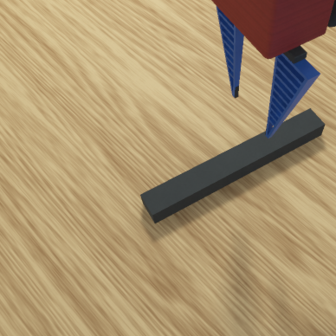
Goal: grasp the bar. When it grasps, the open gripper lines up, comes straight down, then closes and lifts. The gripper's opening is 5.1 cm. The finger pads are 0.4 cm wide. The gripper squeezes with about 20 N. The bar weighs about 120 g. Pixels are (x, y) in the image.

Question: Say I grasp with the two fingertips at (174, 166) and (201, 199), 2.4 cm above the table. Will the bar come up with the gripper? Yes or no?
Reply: No
